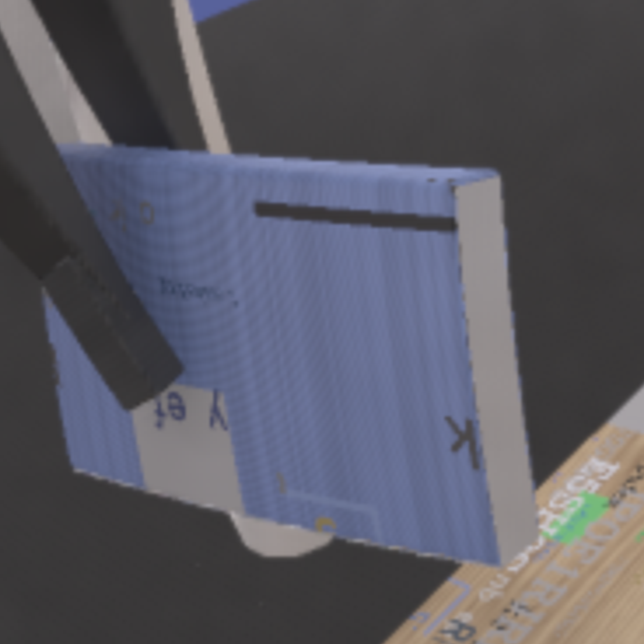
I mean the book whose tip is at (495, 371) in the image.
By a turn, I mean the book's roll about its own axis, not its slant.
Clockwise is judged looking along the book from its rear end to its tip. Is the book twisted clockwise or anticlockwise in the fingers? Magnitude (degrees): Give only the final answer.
Anticlockwise, 17.8 deg
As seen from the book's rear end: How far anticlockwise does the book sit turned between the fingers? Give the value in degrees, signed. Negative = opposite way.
17.8
